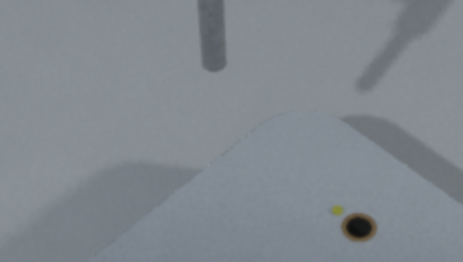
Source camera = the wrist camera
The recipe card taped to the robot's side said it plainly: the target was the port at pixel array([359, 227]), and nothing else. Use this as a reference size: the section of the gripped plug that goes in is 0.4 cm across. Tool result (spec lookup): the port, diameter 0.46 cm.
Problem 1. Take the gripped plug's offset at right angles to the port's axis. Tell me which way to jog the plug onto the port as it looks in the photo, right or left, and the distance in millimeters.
Right, 25.7 millimeters

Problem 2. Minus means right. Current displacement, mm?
25.7 mm

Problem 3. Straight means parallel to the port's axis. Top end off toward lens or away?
away

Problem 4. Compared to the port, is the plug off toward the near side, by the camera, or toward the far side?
Toward the far side, 11.4 mm.

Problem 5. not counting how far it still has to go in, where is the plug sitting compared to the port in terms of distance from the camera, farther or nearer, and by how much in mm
farther, 11.4 mm

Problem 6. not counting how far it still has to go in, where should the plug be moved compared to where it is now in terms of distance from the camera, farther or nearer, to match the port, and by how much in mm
nearer, 11.4 mm
